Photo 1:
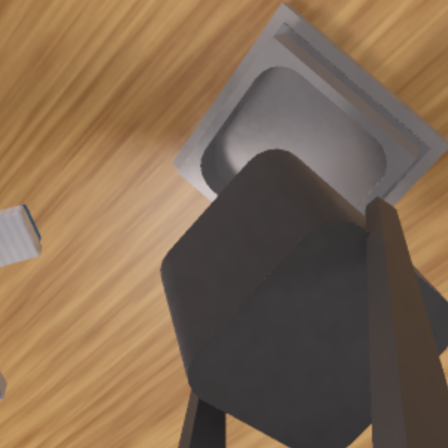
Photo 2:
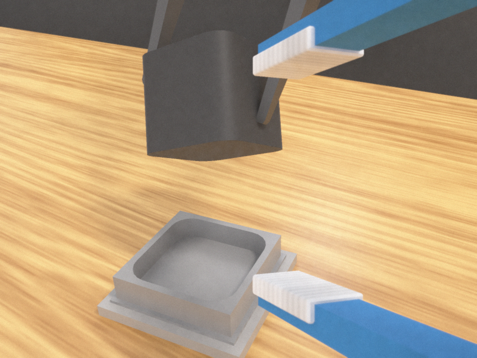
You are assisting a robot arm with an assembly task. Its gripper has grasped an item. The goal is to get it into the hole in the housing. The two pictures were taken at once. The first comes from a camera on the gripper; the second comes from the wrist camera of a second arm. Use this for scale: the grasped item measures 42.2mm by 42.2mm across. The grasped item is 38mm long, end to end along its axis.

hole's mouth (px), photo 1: (289, 166)
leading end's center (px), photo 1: (274, 256)
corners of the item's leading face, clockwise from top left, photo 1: (272, 134), (391, 239), (276, 359), (145, 276)
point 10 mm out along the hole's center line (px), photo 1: (278, 175)
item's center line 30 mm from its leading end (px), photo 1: (316, 326)
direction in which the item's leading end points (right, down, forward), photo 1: [-0.29, -0.43, 0.85]
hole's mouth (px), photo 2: (201, 254)
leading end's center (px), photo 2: (216, 152)
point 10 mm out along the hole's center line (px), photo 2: (199, 235)
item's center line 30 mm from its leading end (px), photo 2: (211, 77)
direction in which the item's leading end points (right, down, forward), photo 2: [0.06, 0.99, -0.08]
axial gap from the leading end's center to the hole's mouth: 0.0415 m
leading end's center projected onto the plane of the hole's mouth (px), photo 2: (221, 238)
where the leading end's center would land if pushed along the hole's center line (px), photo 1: (318, 202)
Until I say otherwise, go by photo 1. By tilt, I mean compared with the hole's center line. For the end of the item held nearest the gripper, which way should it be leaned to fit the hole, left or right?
left
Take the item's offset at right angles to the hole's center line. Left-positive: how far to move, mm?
8.9 mm
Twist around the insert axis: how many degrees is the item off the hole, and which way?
7°, clockwise
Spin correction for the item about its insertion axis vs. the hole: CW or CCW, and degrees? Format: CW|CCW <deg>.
CCW 7
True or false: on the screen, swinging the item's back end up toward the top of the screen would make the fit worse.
False
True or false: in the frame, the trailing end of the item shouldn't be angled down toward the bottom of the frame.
True
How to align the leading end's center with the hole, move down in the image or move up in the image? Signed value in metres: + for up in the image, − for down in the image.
0.0101
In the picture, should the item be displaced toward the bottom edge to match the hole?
No
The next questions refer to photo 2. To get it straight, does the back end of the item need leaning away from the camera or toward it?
Toward the camera
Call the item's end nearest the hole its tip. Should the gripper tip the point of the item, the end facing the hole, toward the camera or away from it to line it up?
Away from it
